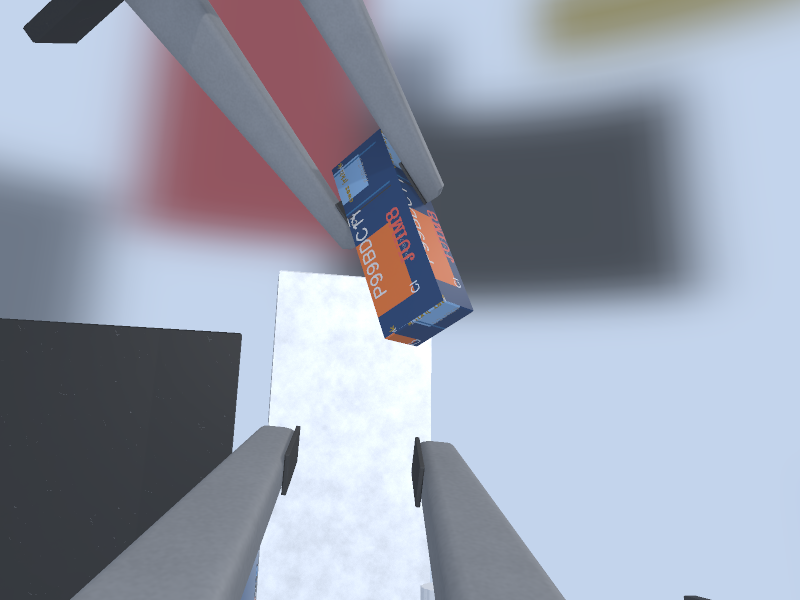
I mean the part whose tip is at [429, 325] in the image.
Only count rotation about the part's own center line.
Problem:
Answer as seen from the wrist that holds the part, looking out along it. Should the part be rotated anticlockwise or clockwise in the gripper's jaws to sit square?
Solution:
anticlockwise

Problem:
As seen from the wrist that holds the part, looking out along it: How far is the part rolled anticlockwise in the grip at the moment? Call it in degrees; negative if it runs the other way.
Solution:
-9

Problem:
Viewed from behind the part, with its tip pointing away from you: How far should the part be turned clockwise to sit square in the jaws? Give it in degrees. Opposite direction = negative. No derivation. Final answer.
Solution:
-9
